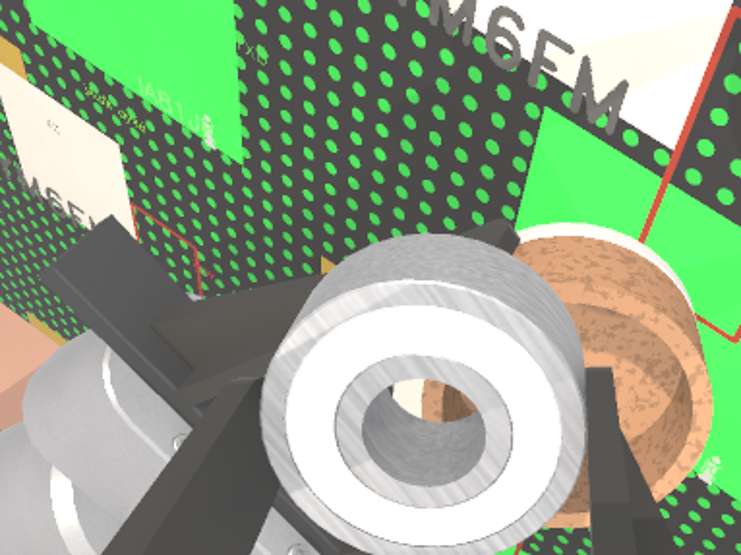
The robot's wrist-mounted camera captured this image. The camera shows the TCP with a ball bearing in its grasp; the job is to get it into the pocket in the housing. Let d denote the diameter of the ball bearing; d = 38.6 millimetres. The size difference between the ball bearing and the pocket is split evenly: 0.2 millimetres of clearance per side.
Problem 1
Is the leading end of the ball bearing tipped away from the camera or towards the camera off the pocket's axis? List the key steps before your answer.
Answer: Leading end at (439, 373)
10 mm back along its center line: (430, 409)
If it were straight, that would be at (430, 415)
The difference has a component of 5.3 px towards the camera
At about 6.75 px/mm, that's 5.3 / 6.75 = 0.8 mm
Its rear end leans asin(0.8 / 10) = 5° that way, so its leading end points away from the camera
Final answer: away

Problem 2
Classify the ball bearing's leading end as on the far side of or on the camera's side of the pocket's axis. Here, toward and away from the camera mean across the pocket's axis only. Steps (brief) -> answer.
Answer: Leading end at (439, 373), pocket at (567, 415)
Gap along the axis ≈ 16.4 mm
Pushed straight in, it lands at (451, 316)
Its miss has a component of 87.0 px towards the camera
Scale that way ≈ 5.72 px/mm
Offset = 87.0 / 5.72 = 15.2 mm
Final answer: camera's side

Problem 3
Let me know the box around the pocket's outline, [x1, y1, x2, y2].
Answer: [441, 303, 691, 513]

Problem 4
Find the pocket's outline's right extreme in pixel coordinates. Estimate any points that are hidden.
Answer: (690, 427)

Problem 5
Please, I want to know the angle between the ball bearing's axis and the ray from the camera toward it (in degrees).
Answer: 27°

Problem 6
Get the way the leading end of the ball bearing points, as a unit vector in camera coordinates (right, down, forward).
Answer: [0.00, -0.47, 0.88]

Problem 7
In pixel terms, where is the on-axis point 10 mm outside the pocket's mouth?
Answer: (567, 452)

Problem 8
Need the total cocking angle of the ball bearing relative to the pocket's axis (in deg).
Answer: 5°
